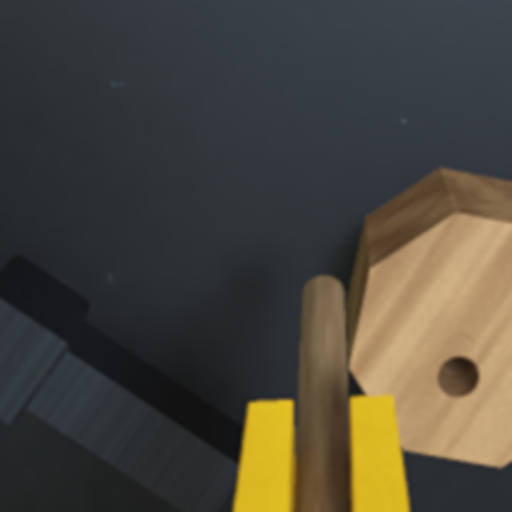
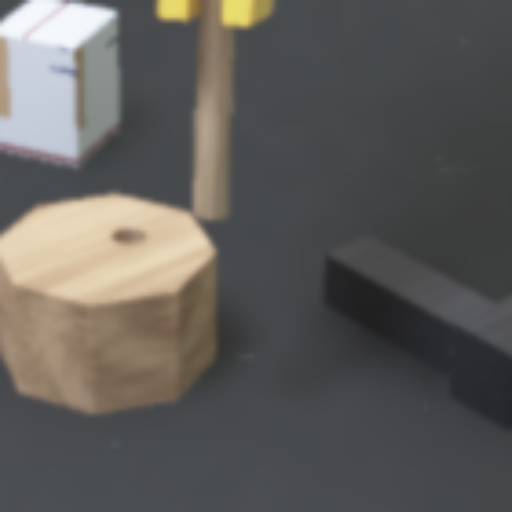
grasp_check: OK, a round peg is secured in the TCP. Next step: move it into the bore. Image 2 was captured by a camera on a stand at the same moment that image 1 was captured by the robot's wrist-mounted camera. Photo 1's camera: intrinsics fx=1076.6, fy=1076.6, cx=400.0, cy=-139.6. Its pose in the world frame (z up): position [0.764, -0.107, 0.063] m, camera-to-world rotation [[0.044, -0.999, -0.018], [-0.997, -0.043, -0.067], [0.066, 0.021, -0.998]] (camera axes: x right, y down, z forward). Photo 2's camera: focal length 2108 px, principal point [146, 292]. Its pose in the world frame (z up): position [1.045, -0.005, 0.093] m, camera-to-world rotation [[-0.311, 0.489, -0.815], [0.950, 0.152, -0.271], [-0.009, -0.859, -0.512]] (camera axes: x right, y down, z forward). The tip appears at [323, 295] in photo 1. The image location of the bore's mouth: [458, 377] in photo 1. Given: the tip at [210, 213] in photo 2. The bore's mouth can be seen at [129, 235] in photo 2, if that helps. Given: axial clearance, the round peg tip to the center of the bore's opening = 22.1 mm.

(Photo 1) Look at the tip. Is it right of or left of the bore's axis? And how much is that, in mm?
left, 21 mm
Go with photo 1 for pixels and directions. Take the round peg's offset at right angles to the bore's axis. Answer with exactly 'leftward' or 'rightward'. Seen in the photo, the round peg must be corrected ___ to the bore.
rightward
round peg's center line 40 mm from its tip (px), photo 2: [216, 20]
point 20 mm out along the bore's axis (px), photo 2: [127, 152]
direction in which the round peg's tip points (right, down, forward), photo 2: [-0.01, 0.91, 0.42]
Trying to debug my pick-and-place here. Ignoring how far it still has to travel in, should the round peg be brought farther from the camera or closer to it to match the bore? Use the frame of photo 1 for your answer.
Farther
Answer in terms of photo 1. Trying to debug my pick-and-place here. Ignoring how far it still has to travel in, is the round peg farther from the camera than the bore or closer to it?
Closer
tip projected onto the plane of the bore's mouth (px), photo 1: [324, 243]
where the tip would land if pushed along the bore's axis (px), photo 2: [210, 308]
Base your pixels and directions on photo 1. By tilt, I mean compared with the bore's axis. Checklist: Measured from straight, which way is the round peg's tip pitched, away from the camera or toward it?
The tip is pitched 6° toward the camera.
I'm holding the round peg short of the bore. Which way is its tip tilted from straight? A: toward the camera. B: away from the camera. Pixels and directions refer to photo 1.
A
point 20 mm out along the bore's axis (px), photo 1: [473, 438]
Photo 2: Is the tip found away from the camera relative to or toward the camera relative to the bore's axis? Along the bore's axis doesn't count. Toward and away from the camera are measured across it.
toward
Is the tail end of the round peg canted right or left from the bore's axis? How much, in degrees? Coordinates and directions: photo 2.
right, 1 degree
